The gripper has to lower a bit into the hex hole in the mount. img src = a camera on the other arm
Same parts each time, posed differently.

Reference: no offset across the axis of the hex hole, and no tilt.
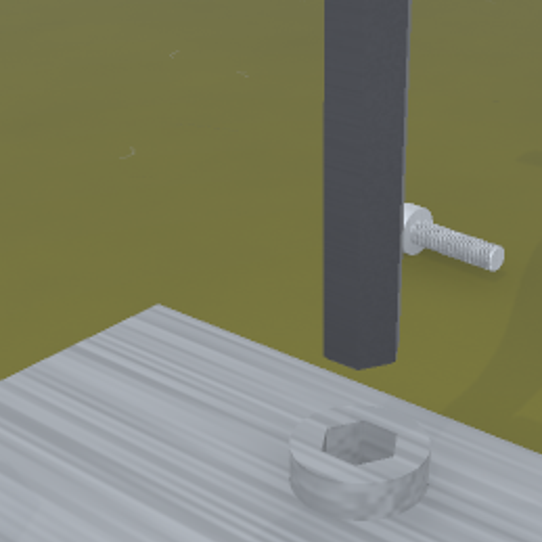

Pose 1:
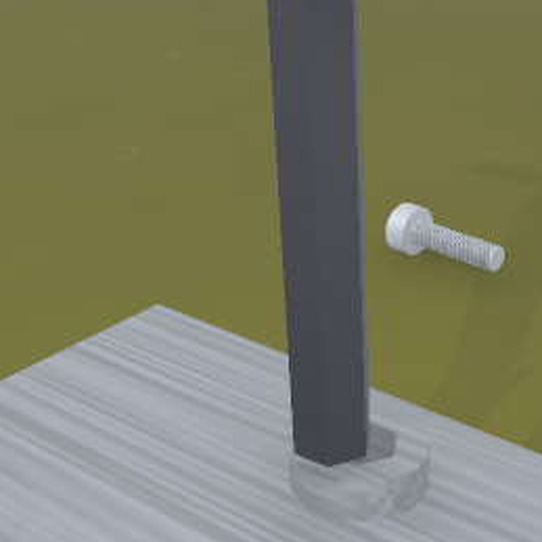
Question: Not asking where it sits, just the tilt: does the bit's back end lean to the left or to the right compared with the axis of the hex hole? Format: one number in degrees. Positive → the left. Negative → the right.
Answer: 3
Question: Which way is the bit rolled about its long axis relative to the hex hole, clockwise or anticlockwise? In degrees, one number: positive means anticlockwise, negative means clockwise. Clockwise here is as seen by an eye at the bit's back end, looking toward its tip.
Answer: 1
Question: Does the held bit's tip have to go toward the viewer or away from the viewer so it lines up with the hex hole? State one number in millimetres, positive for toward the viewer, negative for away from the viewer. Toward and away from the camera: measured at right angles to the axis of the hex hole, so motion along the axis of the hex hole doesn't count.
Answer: -3.8
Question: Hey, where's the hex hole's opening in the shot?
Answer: [359, 442]

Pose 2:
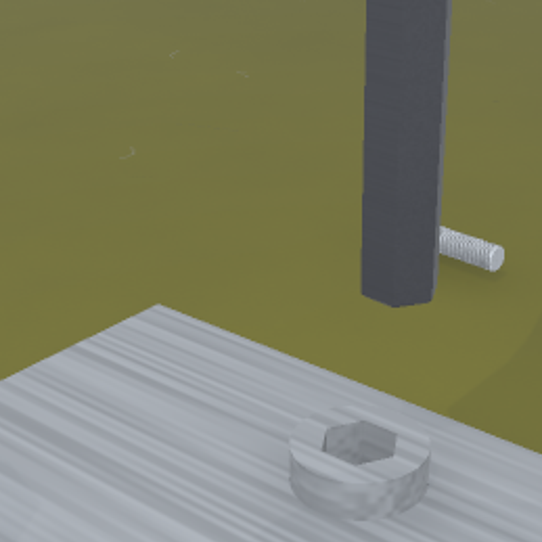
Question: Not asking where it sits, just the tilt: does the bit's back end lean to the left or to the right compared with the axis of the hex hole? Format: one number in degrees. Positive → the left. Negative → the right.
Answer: 0
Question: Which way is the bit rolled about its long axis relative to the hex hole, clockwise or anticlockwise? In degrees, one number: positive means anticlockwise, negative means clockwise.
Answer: -4
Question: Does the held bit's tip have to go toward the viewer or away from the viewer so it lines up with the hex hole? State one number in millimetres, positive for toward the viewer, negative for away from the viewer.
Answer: 4.0
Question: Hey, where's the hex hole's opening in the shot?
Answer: [359, 442]

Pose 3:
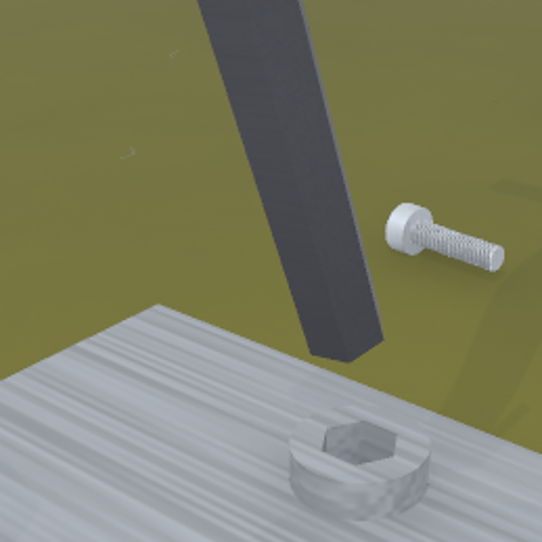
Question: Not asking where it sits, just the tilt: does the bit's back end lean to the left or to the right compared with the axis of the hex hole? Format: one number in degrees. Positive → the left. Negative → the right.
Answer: 11
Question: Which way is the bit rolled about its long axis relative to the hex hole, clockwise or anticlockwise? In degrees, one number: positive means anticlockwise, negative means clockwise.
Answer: 10
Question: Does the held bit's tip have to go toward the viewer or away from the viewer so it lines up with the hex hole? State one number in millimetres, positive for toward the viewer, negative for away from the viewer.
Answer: -1.9
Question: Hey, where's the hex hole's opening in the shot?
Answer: [359, 442]

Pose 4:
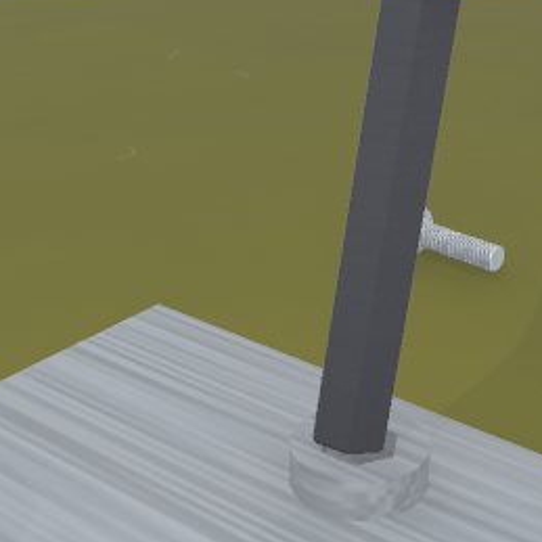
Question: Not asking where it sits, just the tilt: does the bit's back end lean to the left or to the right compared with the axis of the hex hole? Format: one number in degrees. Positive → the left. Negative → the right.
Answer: -8
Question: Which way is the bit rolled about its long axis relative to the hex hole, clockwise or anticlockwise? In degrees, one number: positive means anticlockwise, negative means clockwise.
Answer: 6
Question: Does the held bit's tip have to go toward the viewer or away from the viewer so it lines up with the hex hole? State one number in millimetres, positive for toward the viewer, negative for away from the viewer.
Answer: -1.5
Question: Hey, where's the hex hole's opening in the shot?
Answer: [359, 442]

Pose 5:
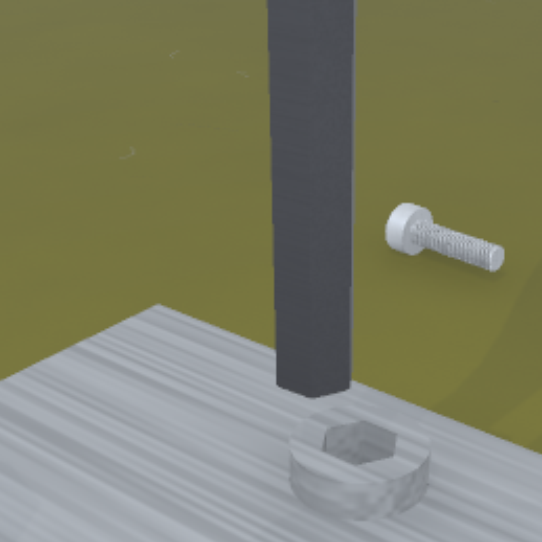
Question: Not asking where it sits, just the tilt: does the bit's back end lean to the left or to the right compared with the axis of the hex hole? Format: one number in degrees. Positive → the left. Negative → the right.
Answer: 0
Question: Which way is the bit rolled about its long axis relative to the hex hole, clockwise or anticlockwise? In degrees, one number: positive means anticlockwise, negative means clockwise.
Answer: 3
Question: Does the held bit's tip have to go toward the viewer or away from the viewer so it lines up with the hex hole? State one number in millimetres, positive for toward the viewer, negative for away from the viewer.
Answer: -2.3
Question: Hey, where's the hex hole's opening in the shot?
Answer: [359, 442]

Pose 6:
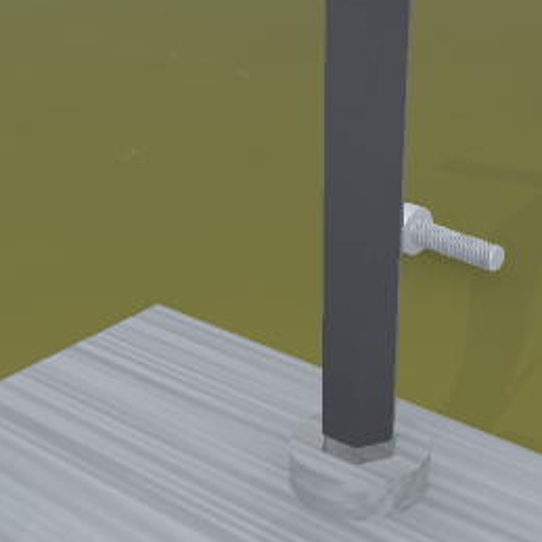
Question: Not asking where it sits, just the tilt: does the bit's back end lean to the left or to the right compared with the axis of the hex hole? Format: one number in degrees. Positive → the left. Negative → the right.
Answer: 0
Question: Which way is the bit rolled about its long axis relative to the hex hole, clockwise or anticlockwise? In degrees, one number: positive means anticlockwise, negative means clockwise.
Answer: 0
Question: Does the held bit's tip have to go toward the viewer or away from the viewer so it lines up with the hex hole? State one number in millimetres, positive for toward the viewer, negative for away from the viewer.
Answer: 0.1
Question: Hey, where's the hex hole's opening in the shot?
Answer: [359, 442]

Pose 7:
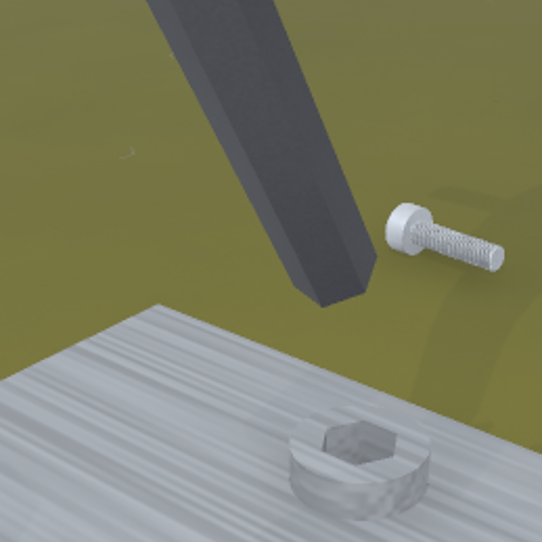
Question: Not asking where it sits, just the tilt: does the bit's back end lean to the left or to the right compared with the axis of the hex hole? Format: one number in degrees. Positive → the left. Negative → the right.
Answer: 16
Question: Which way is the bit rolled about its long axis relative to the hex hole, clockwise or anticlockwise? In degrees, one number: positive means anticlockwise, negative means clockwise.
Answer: -14
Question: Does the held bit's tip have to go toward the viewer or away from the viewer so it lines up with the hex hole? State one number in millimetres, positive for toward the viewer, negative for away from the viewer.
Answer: -3.2
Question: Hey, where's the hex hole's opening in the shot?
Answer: [359, 442]
